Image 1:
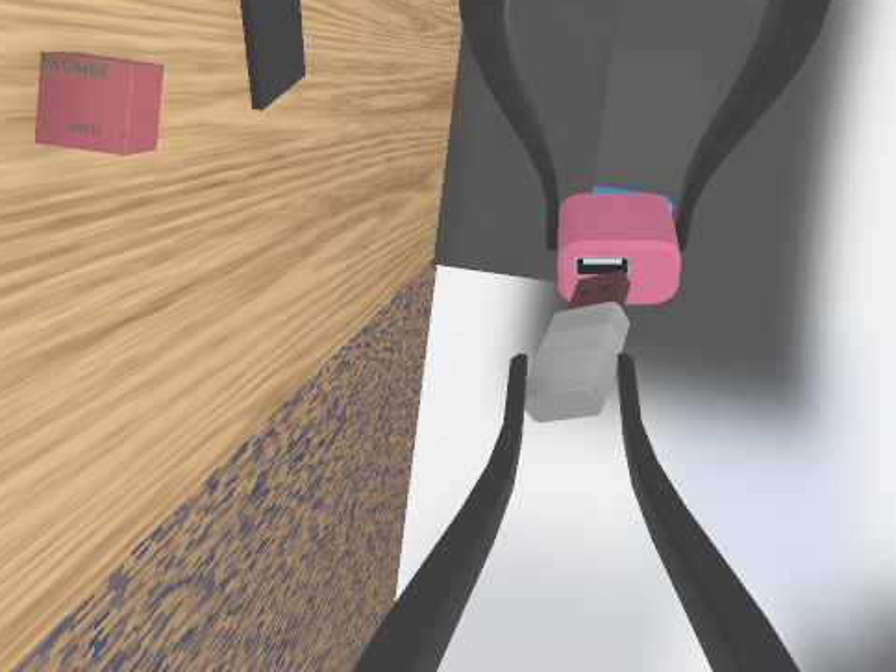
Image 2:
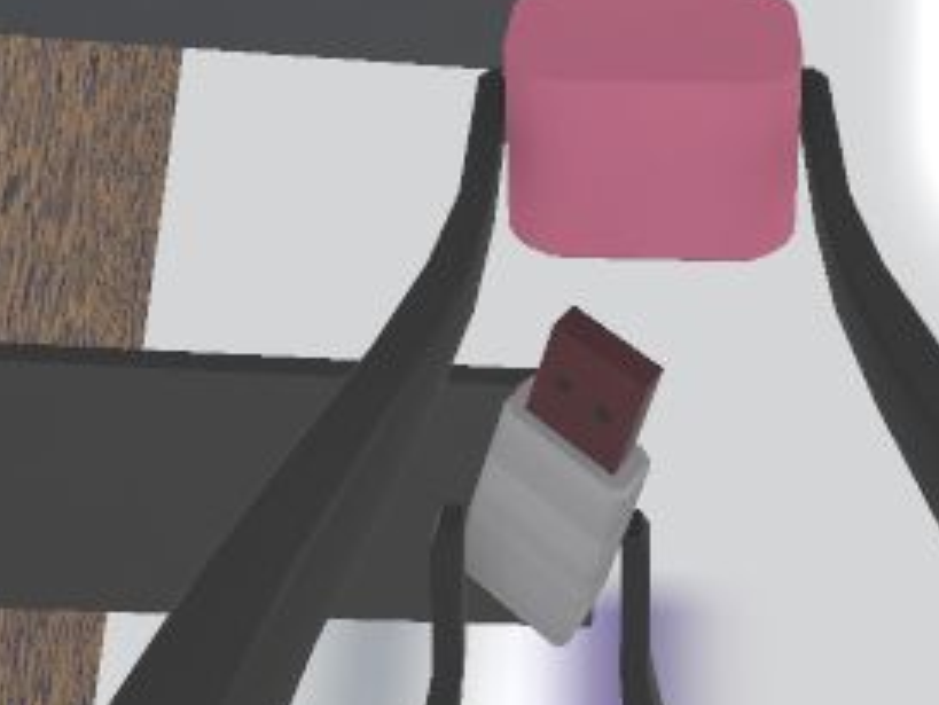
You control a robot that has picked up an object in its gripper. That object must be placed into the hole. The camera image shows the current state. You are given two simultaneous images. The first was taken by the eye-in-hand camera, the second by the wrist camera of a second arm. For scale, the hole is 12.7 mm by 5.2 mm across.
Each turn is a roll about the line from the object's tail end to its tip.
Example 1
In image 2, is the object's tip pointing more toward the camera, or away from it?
Toward

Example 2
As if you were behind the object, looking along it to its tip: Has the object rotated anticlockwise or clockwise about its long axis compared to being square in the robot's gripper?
Anticlockwise

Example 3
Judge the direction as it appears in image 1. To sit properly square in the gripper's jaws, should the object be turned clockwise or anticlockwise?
Clockwise

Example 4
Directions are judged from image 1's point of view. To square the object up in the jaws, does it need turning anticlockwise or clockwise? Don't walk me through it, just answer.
Clockwise

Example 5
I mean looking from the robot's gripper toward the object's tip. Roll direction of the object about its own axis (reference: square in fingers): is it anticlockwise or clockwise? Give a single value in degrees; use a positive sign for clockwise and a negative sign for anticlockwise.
-28
